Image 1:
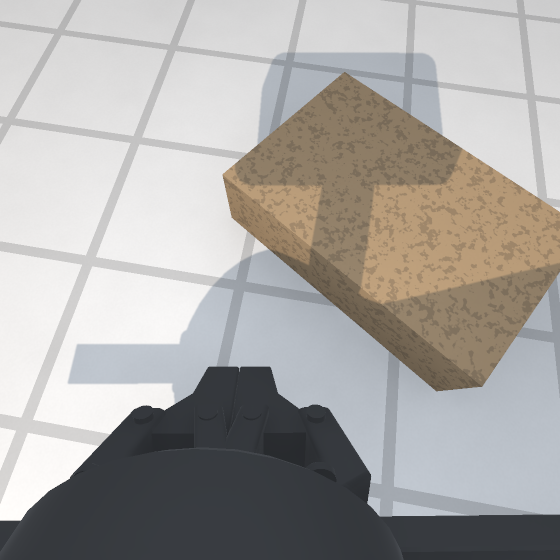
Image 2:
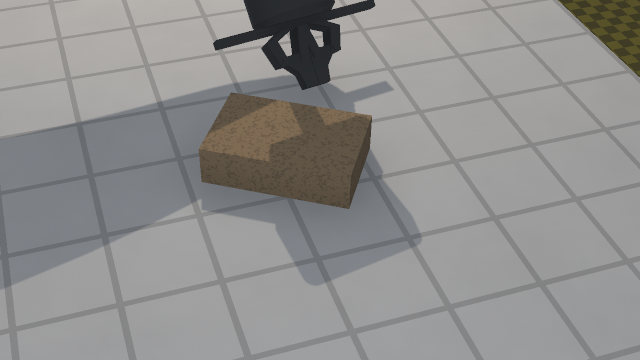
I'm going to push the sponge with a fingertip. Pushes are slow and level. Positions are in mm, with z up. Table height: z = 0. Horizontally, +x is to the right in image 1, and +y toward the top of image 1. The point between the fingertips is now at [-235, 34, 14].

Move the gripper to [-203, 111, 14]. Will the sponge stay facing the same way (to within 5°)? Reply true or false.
false

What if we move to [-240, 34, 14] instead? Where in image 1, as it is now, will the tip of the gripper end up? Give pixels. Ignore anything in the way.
[225, 382]
